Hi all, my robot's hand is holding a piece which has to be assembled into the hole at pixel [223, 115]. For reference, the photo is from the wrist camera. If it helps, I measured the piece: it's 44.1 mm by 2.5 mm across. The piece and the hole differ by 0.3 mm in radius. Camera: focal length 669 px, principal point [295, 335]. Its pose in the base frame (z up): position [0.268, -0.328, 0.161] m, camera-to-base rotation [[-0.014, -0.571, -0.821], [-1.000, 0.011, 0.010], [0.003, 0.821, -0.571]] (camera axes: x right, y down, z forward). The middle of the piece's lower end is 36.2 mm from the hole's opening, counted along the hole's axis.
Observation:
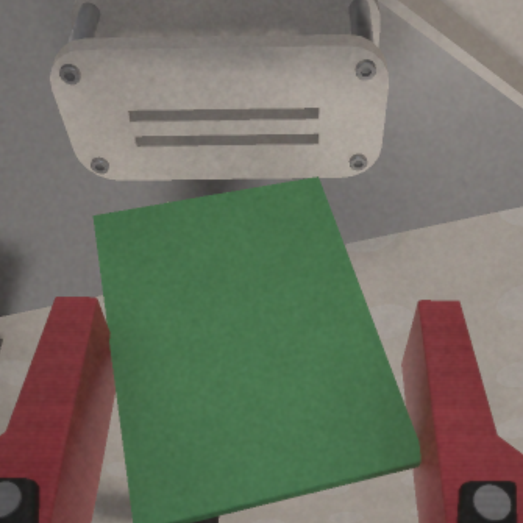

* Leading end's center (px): [208, 199]
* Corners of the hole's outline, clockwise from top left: [127, 111], [319, 108], [318, 119], [130, 121]
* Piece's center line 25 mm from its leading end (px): [235, 302]
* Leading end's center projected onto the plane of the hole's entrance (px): [220, 86]
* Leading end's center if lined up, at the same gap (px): [213, 227]
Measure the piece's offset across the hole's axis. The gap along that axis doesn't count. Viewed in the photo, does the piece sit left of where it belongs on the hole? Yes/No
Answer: Yes
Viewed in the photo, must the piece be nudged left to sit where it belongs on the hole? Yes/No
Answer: No
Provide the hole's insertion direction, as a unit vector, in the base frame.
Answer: [0.00, 0.00, -1.00]
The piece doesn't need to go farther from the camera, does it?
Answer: Yes, it does.
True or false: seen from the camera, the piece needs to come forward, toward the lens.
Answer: False
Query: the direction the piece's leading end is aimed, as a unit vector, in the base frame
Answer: [0.06, 0.25, -0.97]
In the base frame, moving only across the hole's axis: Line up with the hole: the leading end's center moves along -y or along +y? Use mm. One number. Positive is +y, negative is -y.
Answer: 0.0
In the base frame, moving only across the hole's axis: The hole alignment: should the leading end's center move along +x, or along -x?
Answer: -x
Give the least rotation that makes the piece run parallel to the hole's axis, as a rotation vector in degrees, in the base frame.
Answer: [-14, 3, 0]
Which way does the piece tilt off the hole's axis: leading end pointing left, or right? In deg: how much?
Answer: 15° left
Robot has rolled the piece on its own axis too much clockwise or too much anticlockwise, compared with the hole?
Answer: clockwise
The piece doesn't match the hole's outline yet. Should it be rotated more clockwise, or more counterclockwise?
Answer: It should be rotated more counterclockwise.
